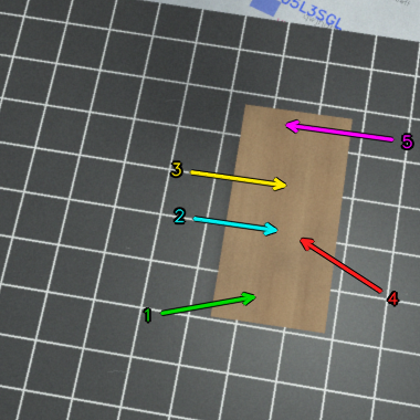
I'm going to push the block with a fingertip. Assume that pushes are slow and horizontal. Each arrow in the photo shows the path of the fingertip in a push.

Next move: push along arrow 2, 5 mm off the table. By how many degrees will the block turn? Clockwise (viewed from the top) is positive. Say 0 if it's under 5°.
0
